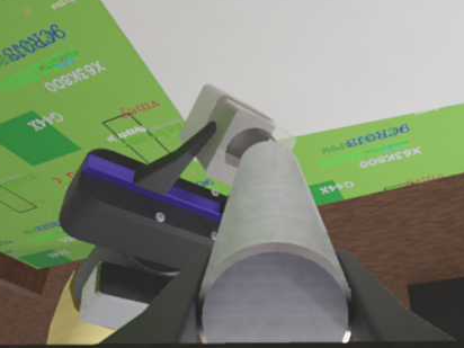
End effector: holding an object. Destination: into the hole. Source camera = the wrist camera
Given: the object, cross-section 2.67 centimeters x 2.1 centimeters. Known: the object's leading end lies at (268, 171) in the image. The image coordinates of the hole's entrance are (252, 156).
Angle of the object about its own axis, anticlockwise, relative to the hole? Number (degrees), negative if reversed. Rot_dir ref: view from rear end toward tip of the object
29
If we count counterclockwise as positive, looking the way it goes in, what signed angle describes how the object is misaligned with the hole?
29°
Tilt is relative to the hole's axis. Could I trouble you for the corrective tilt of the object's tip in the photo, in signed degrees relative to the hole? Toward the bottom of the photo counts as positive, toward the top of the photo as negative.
-10°
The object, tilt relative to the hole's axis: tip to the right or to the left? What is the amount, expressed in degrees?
right, 20°
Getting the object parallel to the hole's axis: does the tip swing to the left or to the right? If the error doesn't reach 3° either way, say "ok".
left
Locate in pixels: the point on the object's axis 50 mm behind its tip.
(270, 202)
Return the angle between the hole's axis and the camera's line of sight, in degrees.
27°
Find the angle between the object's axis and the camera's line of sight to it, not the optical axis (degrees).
12°
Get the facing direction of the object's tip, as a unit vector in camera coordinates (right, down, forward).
[-0.01, -0.25, 0.97]
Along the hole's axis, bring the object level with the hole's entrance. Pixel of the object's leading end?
(252, 156)
